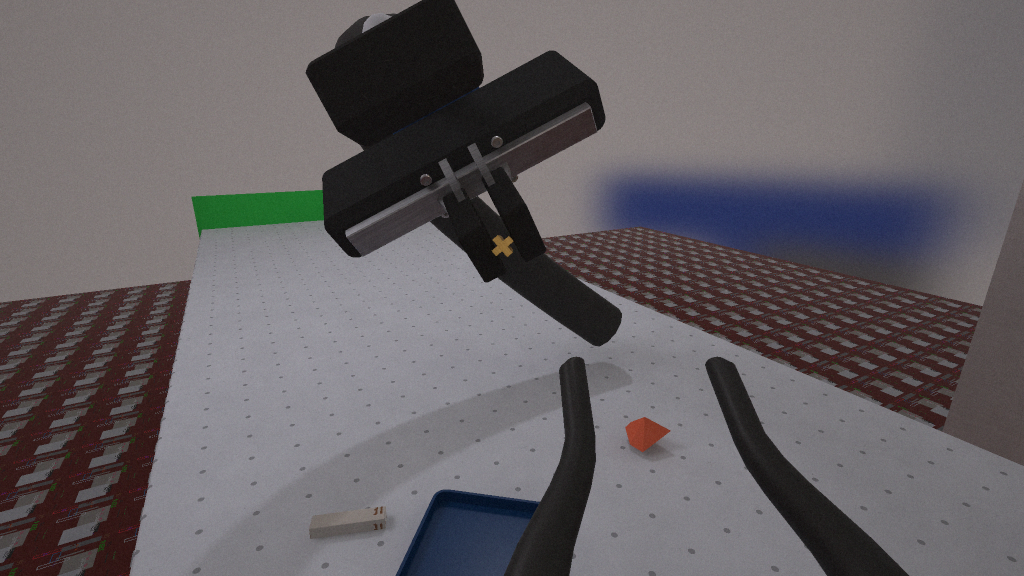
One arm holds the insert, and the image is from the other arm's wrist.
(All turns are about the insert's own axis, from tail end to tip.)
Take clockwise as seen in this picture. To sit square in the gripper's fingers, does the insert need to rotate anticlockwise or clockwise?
Clockwise
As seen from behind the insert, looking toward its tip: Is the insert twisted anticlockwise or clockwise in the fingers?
Clockwise
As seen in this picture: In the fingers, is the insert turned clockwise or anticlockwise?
Anticlockwise
